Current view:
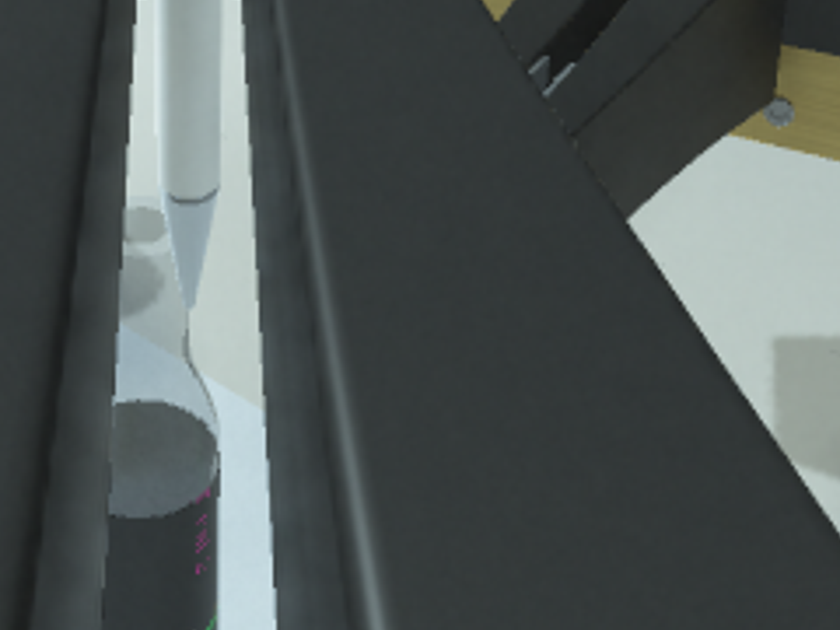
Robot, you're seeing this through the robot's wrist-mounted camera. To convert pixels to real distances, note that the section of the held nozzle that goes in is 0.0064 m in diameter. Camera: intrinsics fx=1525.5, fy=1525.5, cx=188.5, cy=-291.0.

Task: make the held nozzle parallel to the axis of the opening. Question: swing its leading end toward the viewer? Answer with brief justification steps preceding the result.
Leading end at (188, 305)
30 mm back along its center line: (188, 59)
If it were straight, that would be at (190, 53)
The difference has a component of 5.9 px toward the viewer
At about 4.99 px/mm, that's 5.9 / 4.99 = 1.2 mm
Its back end leans asin(1.2 / 30) = 2° that way, so its leading end points away from the viewer
So: Yes

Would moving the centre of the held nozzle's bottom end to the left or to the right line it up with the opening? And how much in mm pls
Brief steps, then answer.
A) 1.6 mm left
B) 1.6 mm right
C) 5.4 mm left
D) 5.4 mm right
Leading end at (188, 305), opening at (139, 225)
Gap along the axis ≈ 0.2 mm
Pushed straight in, it lands at (188, 306)
Its miss has a component of 49.0 px to the right
Scale that way ≈ 9.01 px/mm
Offset = 49.0 / 9.01 = 5.4 mm
So: C

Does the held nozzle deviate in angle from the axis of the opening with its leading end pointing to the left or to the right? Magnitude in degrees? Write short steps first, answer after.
Leading end at (188, 305)
30 mm back along its center line: (188, 59)
If it were straight, that would be at (190, 53)
The difference has a component of 1.3 px to the left
At about 9.95 px/mm, that's 1.3 / 9.95 = 0.1 mm
Its back end leans asin(0.1 / 30) = 0° that way
So: 0°

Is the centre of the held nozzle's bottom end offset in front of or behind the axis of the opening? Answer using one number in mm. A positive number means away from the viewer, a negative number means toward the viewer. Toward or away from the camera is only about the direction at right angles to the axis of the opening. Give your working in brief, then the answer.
Leading end at (188, 305), opening at (139, 225)
Gap along the axis ≈ 0.2 mm
Pushed straight in, it lands at (188, 306)
Its miss has a component of 81.7 px toward the viewer
Scale that way ≈ 5.7 px/mm
Offset = 81.7 / 5.7 = 14.3 mm
So: -14.3
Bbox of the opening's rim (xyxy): [109, 207, 170, 243]
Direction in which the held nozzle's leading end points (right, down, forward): [0.00, 0.95, 0.32]
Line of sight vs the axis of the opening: 55°
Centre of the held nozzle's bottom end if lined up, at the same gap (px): (139, 223)
